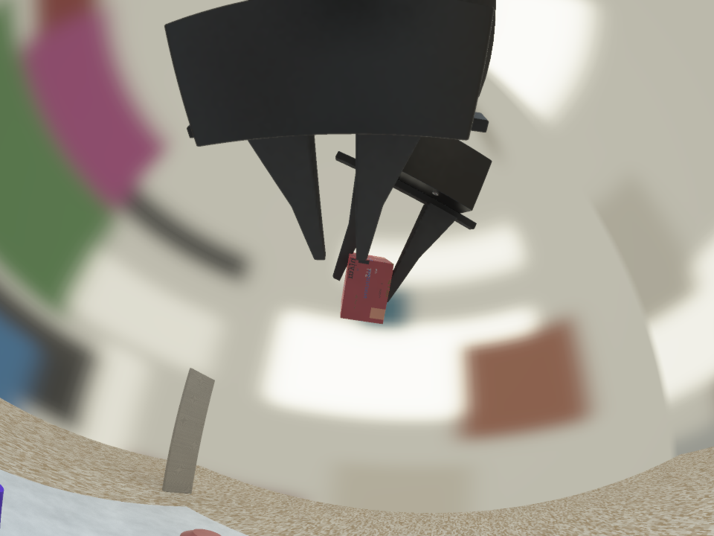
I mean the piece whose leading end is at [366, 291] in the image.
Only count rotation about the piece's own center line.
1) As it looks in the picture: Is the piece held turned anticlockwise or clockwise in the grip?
anticlockwise
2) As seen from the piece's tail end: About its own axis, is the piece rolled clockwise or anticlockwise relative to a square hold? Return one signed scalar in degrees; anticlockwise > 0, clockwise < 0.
-16.5
